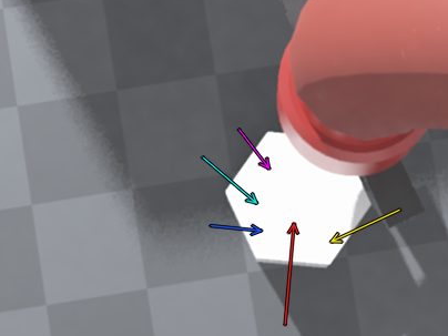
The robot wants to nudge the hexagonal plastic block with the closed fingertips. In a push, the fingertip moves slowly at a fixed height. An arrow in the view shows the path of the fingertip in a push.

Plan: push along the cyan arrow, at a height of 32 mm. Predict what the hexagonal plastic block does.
It slides, and turns counterclockwise by about 20° (seen from above).
